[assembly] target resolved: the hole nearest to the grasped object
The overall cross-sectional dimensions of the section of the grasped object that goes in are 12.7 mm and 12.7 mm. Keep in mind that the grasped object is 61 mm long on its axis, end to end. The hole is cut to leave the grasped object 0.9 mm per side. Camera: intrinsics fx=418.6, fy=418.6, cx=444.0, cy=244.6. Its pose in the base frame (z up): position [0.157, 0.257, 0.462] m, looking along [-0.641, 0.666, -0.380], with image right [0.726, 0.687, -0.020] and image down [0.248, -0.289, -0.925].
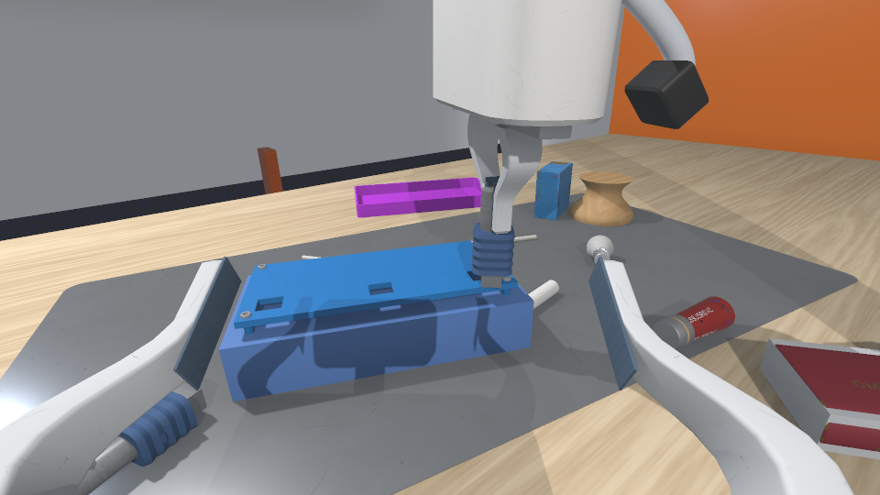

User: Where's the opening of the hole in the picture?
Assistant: (480, 274)
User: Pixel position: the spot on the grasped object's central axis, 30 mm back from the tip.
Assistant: (493, 239)
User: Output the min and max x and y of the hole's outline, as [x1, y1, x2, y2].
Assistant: [466, 268, 494, 280]
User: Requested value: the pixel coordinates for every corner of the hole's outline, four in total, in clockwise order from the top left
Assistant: (466, 271), (486, 268), (494, 277), (473, 280)
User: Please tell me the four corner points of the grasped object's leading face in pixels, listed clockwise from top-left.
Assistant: (481, 278), (499, 278), (500, 288), (481, 287)
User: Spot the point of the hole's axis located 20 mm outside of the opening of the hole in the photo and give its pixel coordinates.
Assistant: (480, 246)
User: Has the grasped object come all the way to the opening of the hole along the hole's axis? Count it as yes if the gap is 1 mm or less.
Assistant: Yes
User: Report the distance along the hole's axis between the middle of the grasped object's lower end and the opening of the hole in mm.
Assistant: 0 mm
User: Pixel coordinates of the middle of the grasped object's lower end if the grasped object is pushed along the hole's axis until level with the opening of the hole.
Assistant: (490, 283)
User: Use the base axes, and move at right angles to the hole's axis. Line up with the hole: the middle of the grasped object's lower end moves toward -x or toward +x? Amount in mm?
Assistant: -x, 13 mm
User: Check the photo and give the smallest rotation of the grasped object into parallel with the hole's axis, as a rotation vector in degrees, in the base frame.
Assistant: [0, -2, 0]
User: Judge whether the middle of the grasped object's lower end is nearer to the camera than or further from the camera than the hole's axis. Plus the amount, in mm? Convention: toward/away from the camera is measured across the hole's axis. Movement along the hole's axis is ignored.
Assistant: Nearer, 12 mm
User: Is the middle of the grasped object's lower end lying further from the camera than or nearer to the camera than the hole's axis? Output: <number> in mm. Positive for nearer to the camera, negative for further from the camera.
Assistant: 12
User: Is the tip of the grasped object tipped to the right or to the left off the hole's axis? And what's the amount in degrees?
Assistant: Left, 2°
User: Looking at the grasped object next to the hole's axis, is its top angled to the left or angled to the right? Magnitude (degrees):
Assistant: Right, 2°
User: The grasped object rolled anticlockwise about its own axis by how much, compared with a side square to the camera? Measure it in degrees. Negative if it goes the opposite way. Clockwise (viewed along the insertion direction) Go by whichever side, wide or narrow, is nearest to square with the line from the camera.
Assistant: 3
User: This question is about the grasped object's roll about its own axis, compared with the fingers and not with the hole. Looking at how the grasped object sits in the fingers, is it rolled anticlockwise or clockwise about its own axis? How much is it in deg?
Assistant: Clockwise, 19°
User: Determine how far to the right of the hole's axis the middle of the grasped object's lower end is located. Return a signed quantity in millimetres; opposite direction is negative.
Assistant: 7
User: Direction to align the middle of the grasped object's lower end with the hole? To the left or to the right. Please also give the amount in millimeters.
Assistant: Left, 7 mm
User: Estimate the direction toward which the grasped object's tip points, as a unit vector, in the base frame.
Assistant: [-0.04, 0.00, -1.00]
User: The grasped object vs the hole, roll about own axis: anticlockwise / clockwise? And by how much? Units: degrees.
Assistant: Clockwise, 19°
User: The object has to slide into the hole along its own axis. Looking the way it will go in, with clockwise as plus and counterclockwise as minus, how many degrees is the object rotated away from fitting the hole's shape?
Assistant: +19°
